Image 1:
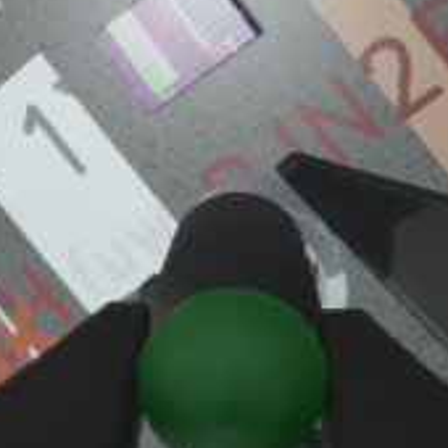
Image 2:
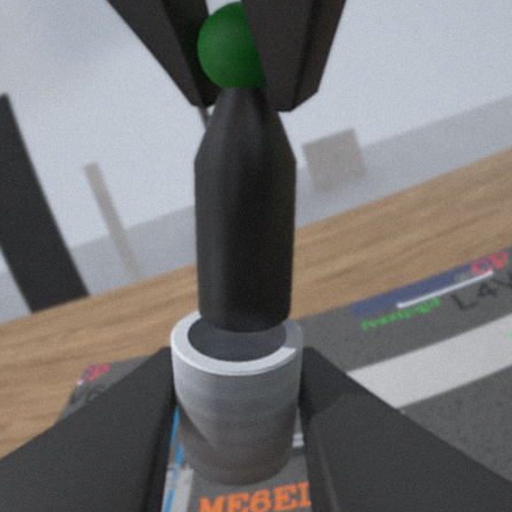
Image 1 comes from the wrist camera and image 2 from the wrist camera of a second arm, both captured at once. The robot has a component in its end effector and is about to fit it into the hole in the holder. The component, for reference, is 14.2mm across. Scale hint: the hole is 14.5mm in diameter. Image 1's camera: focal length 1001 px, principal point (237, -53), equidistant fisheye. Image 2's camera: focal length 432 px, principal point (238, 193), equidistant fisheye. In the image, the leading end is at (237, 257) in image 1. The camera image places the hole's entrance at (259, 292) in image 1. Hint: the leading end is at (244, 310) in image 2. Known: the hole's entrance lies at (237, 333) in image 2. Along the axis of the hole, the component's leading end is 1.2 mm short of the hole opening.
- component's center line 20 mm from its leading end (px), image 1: (235, 308)
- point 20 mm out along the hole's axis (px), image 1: (262, 350)
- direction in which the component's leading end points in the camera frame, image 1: [0.01, 0.09, 1.00]
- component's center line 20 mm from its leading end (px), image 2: (245, 182)
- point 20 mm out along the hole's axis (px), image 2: (236, 199)
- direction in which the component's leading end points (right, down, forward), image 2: [0.00, 0.97, 0.24]
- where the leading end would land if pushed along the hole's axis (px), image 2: (244, 317)
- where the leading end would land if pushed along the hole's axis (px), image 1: (237, 254)

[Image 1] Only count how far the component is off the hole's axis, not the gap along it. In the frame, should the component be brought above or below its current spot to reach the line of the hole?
Below

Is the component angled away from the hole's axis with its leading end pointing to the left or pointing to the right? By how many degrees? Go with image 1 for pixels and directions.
0°

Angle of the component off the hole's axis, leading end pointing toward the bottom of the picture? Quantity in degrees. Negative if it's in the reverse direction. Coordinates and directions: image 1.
0

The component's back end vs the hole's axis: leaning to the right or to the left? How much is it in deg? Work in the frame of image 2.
0°

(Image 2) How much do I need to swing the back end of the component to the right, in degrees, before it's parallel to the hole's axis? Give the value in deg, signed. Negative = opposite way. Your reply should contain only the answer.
0
